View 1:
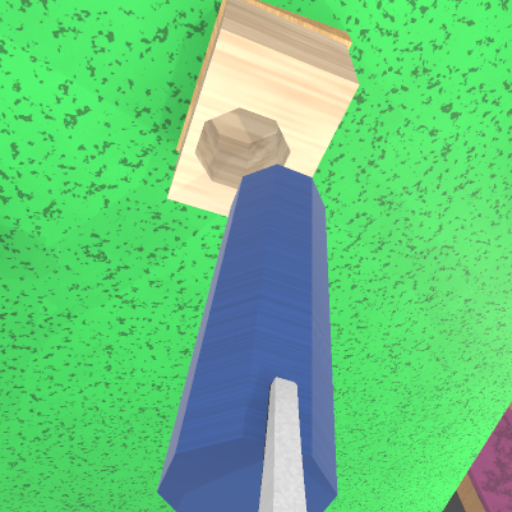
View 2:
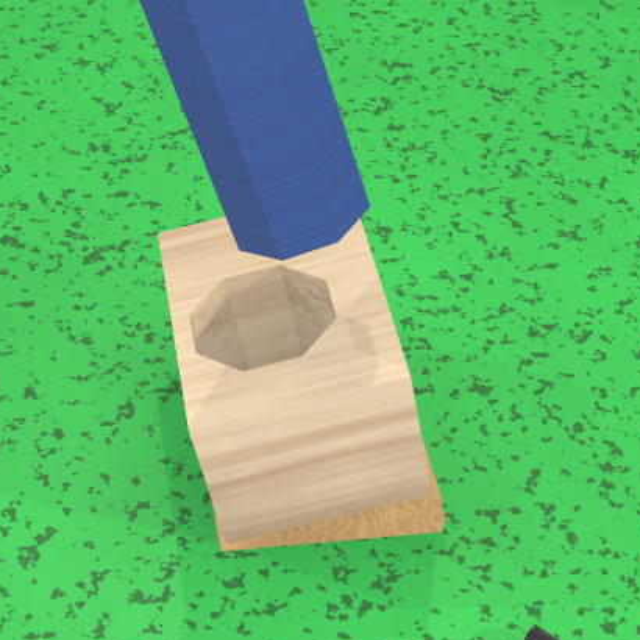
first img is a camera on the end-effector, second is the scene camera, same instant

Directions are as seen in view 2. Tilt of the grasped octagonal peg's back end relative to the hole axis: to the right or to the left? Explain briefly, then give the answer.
Tip at (300, 213)
50 mm back along its center line: (245, 61)
If it were straight, that would be at (265, 62)
The difference has a component of 18.9 px to the left
At about 3.91 px/mm, that's 18.9 / 3.91 = 4.8 mm
Its back end leans asin(4.8 / 50) = 6° that way, so its tip points to the right
Answer: Left
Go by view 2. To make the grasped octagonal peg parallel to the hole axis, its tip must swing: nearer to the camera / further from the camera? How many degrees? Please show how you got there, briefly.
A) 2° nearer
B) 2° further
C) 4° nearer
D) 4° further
If it were straight, the grasped octagonal peg would be seen about 52° from end-on
It's seen about 56° from end-on
Its back end leans 56 - 52 = 4° further from the camera, so its tip points nearer to the camera
Answer: D
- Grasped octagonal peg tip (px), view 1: (278, 207)
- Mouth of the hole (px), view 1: (242, 152)
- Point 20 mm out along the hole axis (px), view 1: (240, 175)
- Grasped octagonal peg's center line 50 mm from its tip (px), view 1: (270, 279)
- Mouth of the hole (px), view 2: (261, 316)
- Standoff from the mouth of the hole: 34.2 mm
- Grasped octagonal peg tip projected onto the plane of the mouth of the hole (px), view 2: (321, 303)
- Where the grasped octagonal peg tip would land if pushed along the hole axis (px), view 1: (277, 165)
